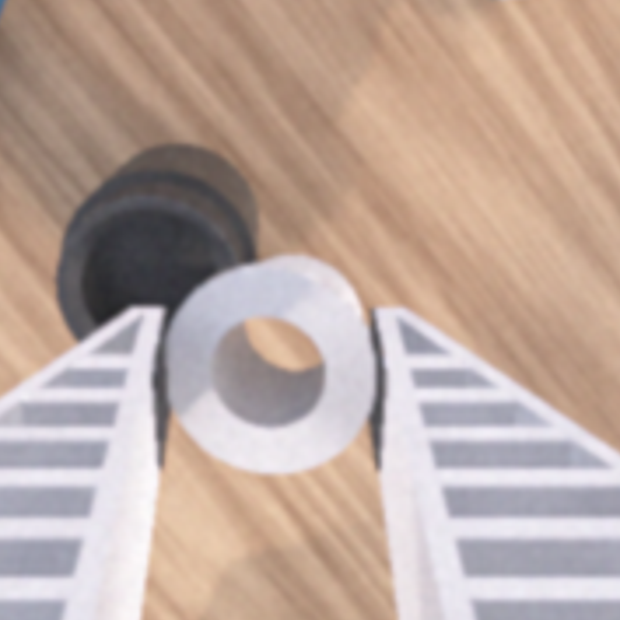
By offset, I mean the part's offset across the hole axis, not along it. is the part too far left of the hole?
no
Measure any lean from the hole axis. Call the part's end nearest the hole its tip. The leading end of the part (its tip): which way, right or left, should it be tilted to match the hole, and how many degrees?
Left, 10°
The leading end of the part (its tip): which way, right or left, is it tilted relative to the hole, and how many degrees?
Right, 10°
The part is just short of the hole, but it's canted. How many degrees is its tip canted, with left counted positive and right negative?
-10°
